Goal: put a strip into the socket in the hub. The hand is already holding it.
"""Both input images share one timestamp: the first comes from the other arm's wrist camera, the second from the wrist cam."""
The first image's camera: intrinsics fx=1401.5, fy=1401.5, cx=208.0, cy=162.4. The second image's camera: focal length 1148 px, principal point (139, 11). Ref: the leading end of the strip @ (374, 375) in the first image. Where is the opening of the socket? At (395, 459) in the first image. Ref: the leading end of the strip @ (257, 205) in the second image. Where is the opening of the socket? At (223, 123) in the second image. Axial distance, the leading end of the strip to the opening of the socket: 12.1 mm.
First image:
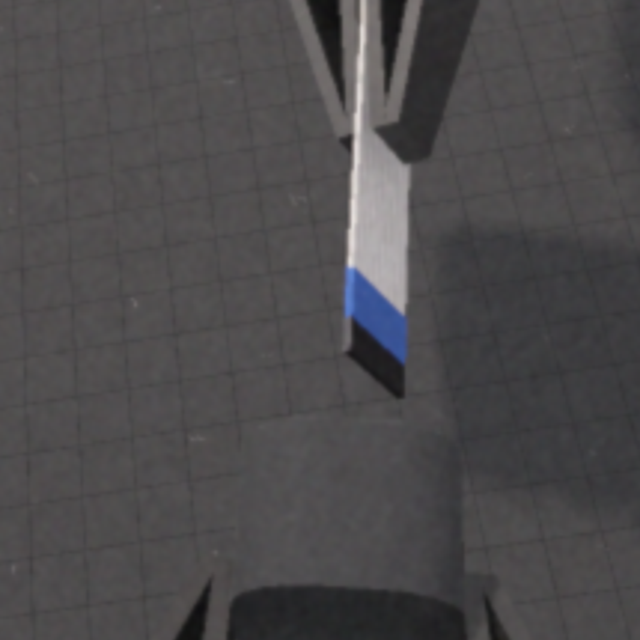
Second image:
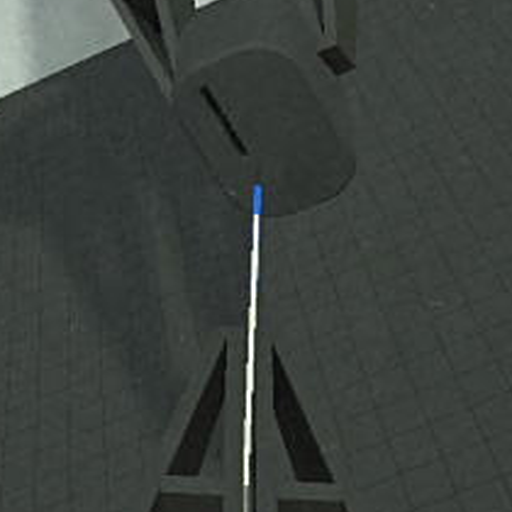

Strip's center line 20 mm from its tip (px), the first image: (380, 215)
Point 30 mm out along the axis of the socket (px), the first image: (397, 198)
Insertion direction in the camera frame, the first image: [-0.08, 0.84, -0.54]
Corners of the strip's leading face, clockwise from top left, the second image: (255, 167), (261, 168), (259, 242), (253, 241)
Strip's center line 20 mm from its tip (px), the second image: (253, 306)
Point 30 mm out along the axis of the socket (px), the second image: (215, 258)
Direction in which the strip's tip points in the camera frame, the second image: [0.12, -0.48, 0.87]
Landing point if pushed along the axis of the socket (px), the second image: (257, 155)
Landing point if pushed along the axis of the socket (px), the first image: (372, 484)
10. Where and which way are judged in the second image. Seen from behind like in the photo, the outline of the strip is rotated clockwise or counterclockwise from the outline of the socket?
clockwise
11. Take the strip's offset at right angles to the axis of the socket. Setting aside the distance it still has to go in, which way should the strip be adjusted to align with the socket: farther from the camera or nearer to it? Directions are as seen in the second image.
Nearer
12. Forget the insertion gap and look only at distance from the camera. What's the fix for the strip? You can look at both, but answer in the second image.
Move it toward the camera.
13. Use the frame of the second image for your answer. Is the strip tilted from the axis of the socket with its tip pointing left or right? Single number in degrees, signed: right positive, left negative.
1.0
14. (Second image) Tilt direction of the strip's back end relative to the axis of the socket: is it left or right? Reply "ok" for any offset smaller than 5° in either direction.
ok
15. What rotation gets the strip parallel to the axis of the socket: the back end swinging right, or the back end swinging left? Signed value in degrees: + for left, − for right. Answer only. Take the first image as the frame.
1.1
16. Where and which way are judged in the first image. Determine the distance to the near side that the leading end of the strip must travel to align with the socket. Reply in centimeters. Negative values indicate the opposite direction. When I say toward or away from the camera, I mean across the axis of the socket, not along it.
0.71
